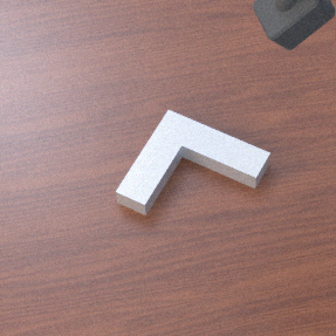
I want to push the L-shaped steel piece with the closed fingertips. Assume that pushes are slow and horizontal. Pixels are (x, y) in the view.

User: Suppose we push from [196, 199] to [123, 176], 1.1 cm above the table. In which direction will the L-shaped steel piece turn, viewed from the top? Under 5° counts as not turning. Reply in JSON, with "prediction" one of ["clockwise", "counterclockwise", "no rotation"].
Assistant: {"prediction": "clockwise"}
